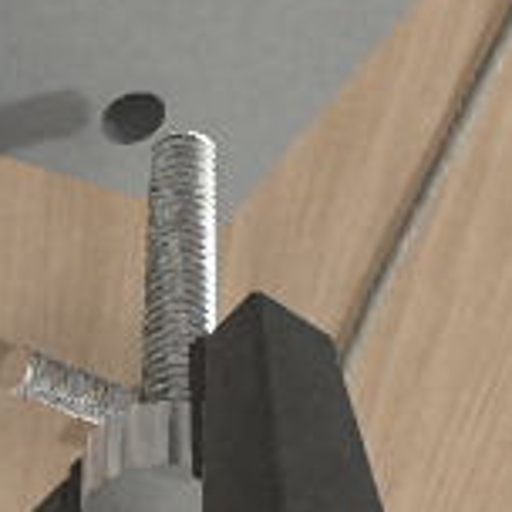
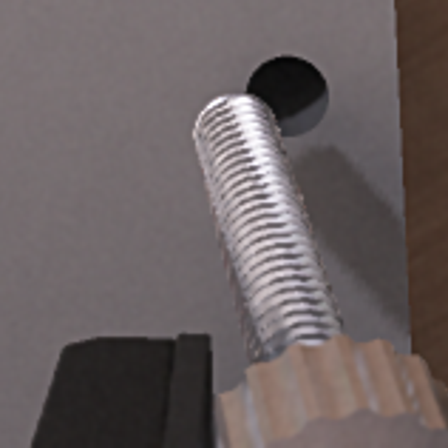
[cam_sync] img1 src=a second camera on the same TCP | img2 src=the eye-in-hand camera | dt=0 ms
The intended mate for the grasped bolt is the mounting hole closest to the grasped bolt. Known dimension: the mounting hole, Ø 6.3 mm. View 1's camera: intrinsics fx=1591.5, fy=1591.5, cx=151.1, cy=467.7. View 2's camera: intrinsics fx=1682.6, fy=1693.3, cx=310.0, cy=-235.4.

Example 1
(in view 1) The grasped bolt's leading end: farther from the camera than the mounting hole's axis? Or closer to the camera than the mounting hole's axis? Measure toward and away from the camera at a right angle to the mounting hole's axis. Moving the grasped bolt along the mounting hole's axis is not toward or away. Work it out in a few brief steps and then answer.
View 1: tip at (182, 150), mounting hole at (133, 118)
View 2: tip at (234, 127), mounting hole at (287, 96)
Let g be the gap along the axis, d the offset away from view 1's camera, and s the offset to the right in view 1
s ≈ 3.0 mm
In view 1 it looks 4.3 mm out along the axis: 0.71 g + 0.7 d - 0.01 s = 4.3
In view 2 it looks 2.6 mm out along the axis: 0.31 g - 0.84 d - 0.45 s = 2.6
Solving: g = 7.9 mm, d = -1.8 mm
So: Closer

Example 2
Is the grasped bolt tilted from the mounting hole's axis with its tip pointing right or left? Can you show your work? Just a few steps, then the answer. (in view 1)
Tip at (182, 150)
30 mm back along its center line: (176, 430)
If it were straight, that would be at (294, 411)
The difference has a component of 116.5 px left
At about 12.71 px/mm, that's 116.5 / 12.71 = 9.2 mm
Its back end leans asin(9.2 / 30) = 18° that way, so its tip points right
So: Right

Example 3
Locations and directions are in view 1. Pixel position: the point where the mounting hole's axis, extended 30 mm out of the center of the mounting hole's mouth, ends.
(233, 363)

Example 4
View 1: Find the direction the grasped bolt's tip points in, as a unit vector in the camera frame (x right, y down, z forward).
[0.03, -0.84, 0.54]

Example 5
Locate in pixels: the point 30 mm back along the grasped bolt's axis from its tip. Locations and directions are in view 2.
(318, 421)

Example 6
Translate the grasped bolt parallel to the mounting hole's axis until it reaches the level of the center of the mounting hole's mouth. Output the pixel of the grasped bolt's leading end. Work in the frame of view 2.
(241, 93)

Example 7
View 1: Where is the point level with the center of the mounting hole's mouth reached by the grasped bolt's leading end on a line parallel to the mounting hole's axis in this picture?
(157, 92)

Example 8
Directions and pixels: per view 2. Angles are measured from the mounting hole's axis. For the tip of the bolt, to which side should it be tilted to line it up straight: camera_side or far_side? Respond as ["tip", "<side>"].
["tip", "far_side"]

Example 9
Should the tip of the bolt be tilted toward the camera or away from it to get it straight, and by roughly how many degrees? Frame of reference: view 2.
Away from the camera, 11°

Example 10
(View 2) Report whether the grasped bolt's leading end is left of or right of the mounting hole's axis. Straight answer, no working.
Left

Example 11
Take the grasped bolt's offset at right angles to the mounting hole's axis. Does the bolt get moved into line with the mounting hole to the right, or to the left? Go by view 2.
right
